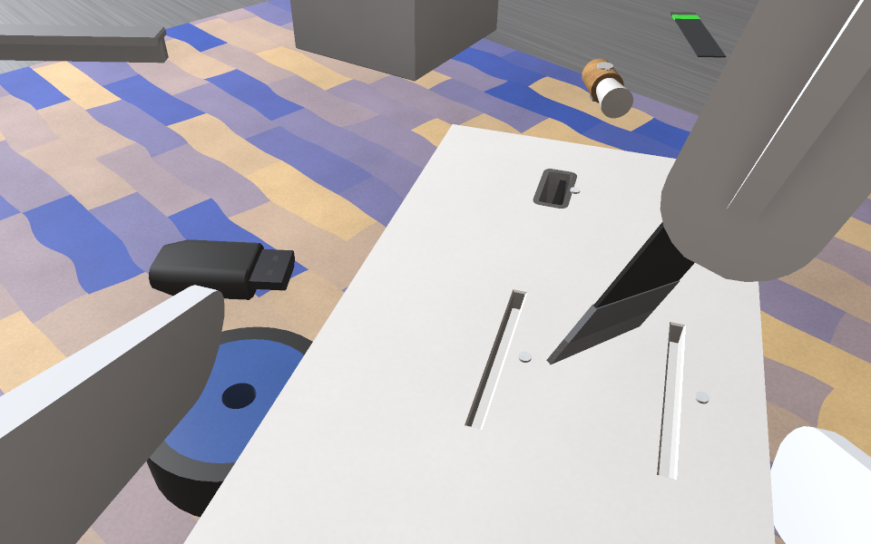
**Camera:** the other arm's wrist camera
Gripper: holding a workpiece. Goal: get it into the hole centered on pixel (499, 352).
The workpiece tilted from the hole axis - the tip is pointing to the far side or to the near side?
near side
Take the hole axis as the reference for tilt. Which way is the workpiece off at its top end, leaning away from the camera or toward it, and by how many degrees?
Away from the camera, 12.5°
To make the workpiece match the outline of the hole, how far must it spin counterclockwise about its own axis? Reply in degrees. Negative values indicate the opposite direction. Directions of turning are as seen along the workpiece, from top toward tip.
28.6
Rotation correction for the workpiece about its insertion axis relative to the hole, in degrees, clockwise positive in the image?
-28.6
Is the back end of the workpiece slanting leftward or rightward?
It slants rightward.
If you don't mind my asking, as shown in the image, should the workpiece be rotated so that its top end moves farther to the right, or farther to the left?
Its top end should move 26.0° farther to the left.
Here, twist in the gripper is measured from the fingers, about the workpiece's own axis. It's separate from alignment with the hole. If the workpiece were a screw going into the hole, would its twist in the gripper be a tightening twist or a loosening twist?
It would be a tightening twist of 18.2 degrees.
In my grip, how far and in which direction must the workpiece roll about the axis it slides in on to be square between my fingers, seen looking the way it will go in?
18.2° counterclockwise
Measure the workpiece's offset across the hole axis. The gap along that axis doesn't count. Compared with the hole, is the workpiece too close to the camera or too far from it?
Too close
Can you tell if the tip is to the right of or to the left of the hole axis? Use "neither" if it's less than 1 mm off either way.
right
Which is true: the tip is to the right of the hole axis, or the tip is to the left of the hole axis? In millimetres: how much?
right, 14.2 mm
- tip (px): [598, 341]
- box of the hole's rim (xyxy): [467, 290, 525, 427]
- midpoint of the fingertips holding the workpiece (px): [735, 203]
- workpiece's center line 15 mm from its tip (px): [664, 264]
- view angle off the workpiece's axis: 64.6 degrees
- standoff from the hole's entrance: 7.2 mm
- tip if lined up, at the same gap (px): [502, 318]
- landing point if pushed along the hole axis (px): [590, 375]
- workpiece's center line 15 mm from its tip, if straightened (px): [616, 259]
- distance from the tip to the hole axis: 14.3 mm
